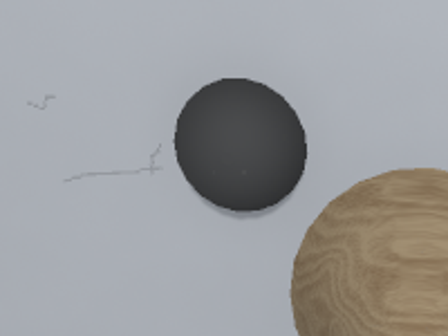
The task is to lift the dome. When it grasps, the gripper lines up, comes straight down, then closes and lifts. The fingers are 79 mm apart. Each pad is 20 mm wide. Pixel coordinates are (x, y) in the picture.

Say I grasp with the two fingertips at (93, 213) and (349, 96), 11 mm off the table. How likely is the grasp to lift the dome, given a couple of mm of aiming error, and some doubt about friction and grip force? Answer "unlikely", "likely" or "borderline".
borderline
